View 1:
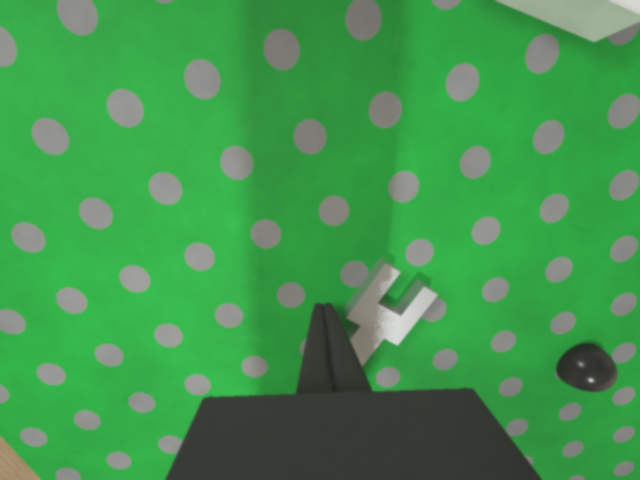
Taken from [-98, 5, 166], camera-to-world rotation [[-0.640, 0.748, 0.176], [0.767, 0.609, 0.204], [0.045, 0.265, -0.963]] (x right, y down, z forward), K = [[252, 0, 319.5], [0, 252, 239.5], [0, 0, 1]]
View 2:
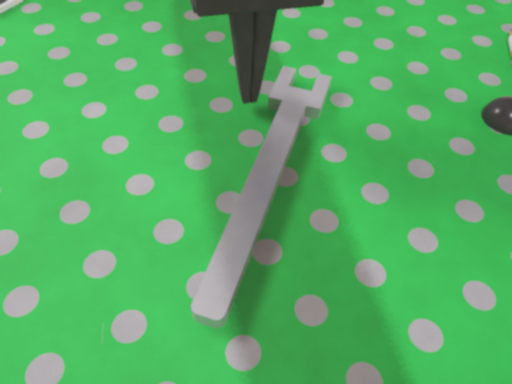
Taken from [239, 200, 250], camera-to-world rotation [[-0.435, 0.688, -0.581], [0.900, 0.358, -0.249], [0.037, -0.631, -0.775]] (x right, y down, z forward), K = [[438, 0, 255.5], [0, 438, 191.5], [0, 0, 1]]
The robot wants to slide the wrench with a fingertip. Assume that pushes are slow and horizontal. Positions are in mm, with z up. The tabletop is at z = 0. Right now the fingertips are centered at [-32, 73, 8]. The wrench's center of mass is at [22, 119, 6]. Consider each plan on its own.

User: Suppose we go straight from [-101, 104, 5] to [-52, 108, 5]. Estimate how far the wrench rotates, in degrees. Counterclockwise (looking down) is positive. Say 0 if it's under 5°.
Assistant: 0

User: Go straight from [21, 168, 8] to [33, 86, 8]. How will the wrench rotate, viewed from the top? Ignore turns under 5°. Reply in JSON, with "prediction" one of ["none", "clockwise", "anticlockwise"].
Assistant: {"prediction": "clockwise"}

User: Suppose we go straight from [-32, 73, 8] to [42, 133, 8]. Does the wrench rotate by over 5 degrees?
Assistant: No

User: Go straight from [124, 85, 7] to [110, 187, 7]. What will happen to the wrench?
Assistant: It slides, and turns counterclockwise by about 25° (seen from above).

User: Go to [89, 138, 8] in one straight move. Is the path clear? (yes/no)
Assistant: no

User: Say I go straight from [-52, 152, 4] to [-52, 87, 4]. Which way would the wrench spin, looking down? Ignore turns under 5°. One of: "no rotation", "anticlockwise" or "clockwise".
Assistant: anticlockwise

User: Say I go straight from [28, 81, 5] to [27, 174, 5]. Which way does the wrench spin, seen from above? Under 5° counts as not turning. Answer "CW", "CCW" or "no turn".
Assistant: CCW

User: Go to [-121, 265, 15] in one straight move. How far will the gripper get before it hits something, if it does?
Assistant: About 10 mm

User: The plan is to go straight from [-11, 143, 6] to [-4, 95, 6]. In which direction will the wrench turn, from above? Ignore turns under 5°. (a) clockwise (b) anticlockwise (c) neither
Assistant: b

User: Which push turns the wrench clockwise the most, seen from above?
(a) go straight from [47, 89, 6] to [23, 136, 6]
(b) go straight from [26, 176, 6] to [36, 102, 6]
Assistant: (b)

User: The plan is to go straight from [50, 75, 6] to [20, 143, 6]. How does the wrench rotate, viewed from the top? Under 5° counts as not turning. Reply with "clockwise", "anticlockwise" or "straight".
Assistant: anticlockwise
